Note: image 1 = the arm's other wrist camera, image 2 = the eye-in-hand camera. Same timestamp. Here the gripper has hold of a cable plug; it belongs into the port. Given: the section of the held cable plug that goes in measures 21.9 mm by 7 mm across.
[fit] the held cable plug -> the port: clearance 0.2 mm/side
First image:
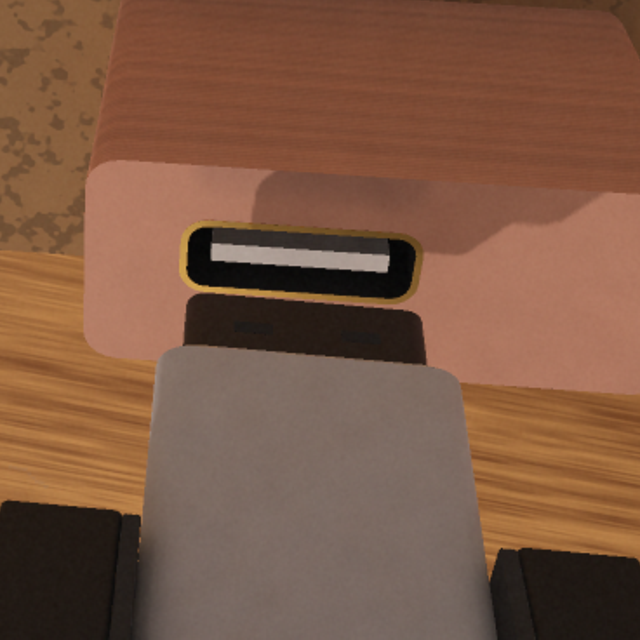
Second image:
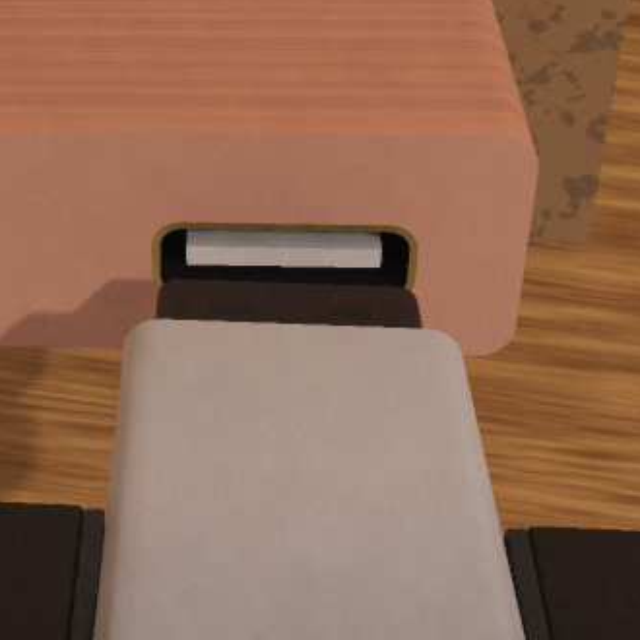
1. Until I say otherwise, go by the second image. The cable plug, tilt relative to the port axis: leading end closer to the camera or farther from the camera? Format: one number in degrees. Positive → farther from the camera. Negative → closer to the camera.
+5
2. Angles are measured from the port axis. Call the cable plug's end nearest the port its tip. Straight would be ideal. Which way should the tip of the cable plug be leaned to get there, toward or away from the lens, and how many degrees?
Toward the lens, 5°
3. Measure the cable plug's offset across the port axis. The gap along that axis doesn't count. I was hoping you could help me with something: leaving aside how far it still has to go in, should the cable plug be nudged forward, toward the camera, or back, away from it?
back
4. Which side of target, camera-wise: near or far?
Near.
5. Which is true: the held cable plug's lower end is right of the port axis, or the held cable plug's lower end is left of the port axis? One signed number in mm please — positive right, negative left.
0
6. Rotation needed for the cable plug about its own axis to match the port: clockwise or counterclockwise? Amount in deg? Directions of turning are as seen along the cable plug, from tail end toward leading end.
1° counterclockwise
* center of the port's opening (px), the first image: (300, 262)
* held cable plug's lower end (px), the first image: (301, 326)
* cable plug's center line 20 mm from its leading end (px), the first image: (305, 501)
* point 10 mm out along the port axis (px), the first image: (302, 329)
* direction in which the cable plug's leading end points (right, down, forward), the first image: [0.07, -0.61, 0.79]
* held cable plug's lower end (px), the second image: (286, 315)
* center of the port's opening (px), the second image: (283, 262)
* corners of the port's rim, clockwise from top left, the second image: (159, 228), (411, 232), (405, 296), (160, 292)
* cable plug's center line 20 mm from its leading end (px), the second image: (294, 477)
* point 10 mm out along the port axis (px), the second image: (286, 338)
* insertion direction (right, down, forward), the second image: [0.07, -0.54, 0.84]
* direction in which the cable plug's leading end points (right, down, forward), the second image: [0.07, -0.45, 0.89]
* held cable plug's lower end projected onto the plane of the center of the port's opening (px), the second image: (283, 253)
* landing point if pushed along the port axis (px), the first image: (299, 271)
